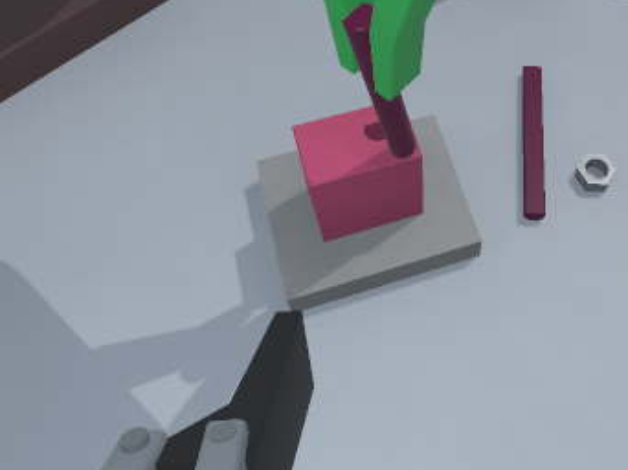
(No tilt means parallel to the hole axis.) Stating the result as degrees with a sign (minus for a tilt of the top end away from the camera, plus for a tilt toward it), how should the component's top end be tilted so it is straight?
-3°
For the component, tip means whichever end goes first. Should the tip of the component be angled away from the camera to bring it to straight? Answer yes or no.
no
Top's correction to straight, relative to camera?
3° away from the camera.
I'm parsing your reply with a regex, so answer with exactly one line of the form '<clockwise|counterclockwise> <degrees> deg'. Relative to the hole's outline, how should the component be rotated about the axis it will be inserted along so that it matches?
clockwise 31 deg
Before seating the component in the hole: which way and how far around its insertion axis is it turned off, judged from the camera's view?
counterclockwise 31°
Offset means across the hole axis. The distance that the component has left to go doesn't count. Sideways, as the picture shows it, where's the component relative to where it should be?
Too far right
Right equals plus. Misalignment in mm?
7 mm
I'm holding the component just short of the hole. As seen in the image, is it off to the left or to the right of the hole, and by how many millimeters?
To the right, 7 mm
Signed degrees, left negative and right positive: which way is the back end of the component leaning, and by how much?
-7°
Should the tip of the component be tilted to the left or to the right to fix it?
The tip should be tilted to the left.
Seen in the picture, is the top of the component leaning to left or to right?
left
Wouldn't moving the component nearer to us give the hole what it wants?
No
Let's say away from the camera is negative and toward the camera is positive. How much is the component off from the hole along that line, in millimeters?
+8 mm
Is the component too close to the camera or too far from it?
Too close
